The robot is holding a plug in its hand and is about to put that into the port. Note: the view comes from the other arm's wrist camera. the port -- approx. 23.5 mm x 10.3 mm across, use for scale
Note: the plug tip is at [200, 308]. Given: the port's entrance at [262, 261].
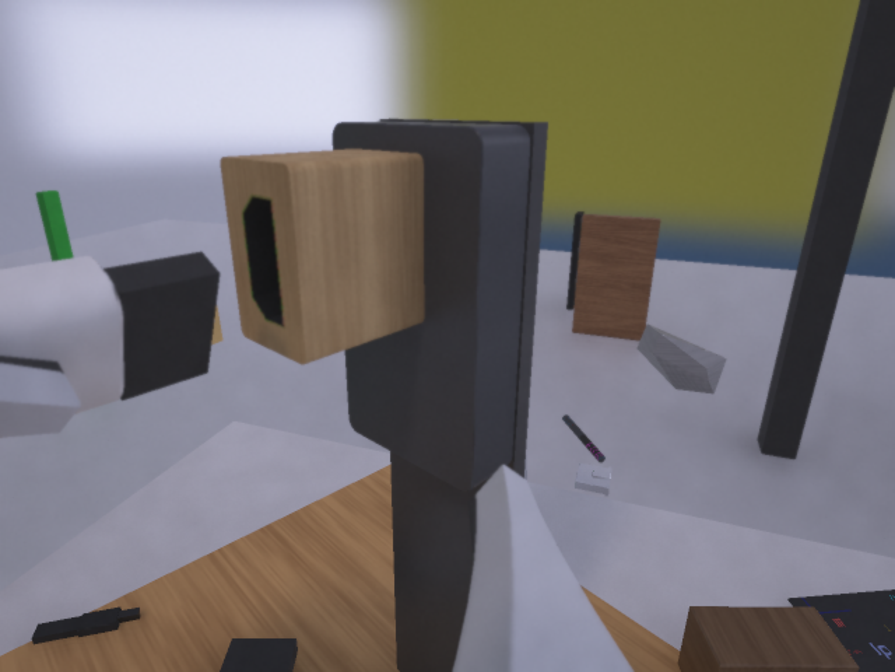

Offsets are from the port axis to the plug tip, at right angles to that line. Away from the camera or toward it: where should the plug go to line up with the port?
Toward it
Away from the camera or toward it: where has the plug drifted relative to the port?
Away from it
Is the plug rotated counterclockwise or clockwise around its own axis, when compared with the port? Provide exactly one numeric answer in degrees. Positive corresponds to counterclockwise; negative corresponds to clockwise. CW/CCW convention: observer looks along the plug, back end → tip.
-26.0
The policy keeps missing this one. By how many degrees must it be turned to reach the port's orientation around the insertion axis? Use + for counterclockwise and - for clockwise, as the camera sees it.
26.0°
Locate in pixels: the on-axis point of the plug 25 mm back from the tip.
[36, 348]
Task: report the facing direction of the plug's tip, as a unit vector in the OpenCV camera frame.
[0.68, -0.26, 0.68]
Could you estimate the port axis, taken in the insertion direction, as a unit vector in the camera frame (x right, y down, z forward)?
[0.68, -0.26, 0.68]
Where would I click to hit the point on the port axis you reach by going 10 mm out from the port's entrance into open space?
[212, 271]
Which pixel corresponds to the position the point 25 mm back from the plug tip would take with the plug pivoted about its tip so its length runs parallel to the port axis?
[36, 348]
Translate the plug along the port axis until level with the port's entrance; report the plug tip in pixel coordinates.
[265, 292]
